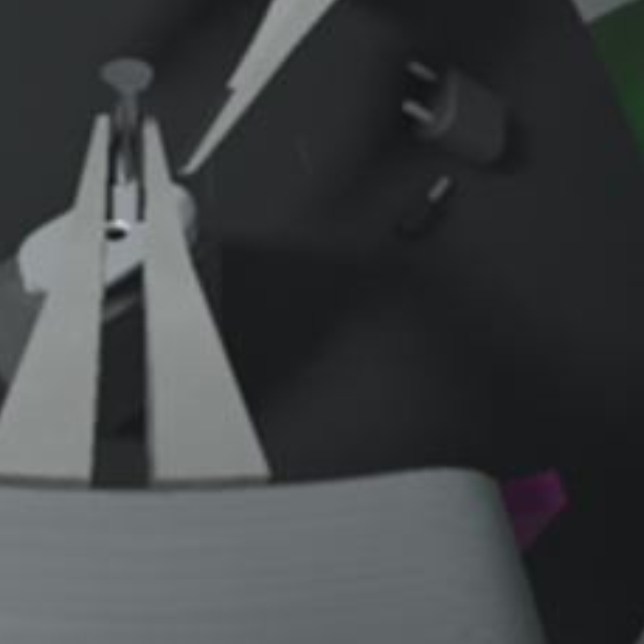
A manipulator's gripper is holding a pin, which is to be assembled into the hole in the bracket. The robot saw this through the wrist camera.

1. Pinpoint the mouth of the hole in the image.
[115, 232]

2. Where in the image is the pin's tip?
[125, 191]

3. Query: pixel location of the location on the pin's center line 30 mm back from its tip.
[126, 78]

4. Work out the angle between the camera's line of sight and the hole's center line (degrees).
51°

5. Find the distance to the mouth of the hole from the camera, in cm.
19.1 cm

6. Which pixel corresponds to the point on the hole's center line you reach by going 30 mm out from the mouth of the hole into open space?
[103, 125]

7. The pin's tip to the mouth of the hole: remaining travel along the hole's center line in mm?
15 mm

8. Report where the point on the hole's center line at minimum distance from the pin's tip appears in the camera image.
[110, 183]

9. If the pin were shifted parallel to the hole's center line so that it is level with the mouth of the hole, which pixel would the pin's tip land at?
[130, 241]

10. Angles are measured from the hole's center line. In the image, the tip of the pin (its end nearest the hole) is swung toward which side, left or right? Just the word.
left

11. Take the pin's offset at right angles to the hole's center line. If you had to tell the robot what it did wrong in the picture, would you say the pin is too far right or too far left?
I'd say it's too far right.

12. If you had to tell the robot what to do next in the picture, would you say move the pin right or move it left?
I'd say move it left.

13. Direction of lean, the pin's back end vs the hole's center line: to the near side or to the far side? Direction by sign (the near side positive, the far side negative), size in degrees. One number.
+5

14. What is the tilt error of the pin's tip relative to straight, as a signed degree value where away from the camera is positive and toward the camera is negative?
+5°

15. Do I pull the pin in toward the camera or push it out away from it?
Push it out away from the camera, 4 mm.

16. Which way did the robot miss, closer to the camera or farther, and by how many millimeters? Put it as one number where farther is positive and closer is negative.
-4 mm
